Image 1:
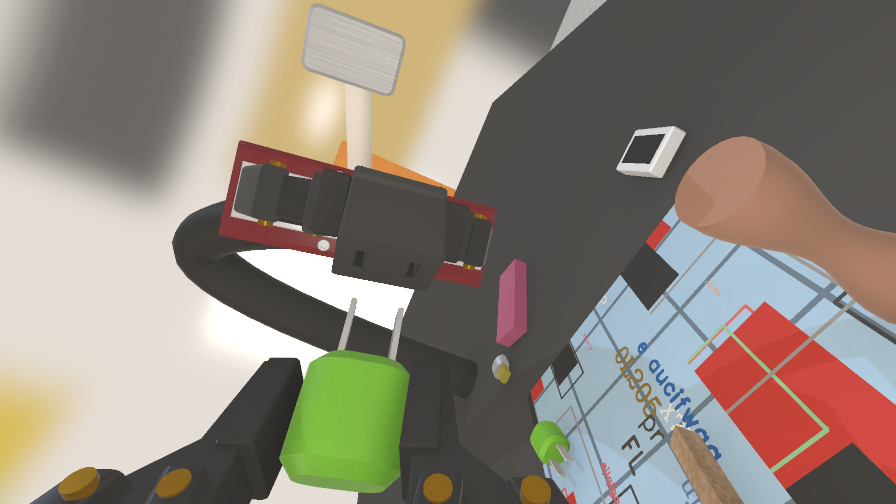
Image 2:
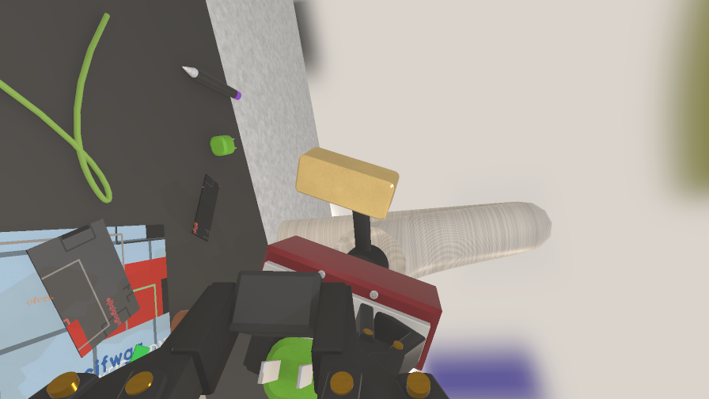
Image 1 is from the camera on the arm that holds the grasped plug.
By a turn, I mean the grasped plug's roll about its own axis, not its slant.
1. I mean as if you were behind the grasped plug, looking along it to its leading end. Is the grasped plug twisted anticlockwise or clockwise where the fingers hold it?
clockwise
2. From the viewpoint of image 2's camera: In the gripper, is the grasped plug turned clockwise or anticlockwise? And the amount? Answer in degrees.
anticlockwise, 15.4°
